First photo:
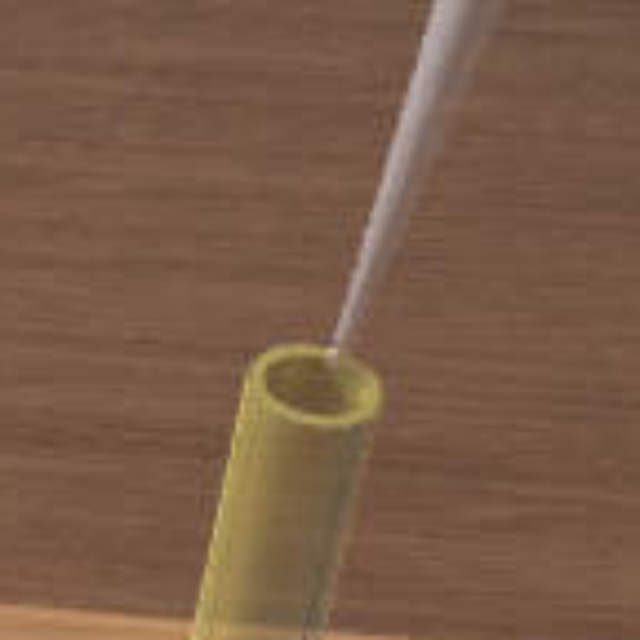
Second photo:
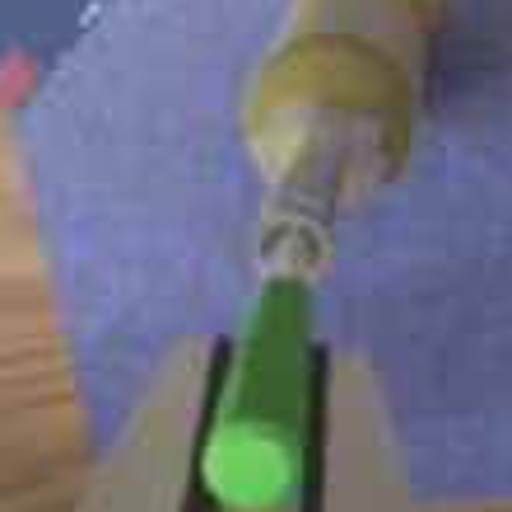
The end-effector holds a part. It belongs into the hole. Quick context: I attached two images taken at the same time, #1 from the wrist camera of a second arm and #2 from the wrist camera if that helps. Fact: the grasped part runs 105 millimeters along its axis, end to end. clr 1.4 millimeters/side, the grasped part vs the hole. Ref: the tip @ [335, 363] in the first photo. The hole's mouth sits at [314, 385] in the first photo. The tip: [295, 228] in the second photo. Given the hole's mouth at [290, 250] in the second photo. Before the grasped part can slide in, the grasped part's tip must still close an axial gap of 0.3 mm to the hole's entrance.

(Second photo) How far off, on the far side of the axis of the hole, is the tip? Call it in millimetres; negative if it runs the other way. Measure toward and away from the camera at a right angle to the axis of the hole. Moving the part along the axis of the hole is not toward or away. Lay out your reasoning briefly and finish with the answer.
The second photo: tip at [295, 228], hole at [290, 250]
The first photo: tip at [335, 363], hole at [314, 385]
Let g be the gap along the axis, d the offset away from the second photo's camera, and s the offset to the right in the second photo
s ≈ -0.2 mm
In the second photo it looks -3.8 mm out along the axis: 0.41 g + 0.91 d = -3.8
In the first photo it looks 2.6 mm out along the axis: 0.81 g - 0.53 d - 0.24 s = 2.6
Solving: g = 0.3 mm, d = -4.3 mm
Final answer: -4.3

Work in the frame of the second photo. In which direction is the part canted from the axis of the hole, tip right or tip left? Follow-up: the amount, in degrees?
1° left

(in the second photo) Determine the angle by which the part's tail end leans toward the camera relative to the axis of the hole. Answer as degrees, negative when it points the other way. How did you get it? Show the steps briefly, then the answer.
If it were straight, the part would be seen about 23° from end-on
It's seen about 10° from end-on
Its tail end leans 23 - 10 = 13° toward the camera, so its tip points away from the camera
Final answer: 13
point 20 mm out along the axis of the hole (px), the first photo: [352, 222]
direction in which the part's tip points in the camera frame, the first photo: [-0.21, 0.86, 0.46]
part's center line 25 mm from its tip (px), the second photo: [290, 259]
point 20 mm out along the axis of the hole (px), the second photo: [274, 302]
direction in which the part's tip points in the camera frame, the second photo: [0.00, -0.27, 0.96]
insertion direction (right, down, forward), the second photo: [0.09, -0.46, 0.88]
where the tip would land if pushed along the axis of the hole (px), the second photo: [296, 227]
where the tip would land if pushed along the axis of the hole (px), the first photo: [335, 366]

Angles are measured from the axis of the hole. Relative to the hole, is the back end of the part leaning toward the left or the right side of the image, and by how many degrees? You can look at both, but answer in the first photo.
Toward the right side, 6 degrees

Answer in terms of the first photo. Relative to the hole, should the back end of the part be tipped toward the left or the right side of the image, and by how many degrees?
Toward the left side, 6 degrees
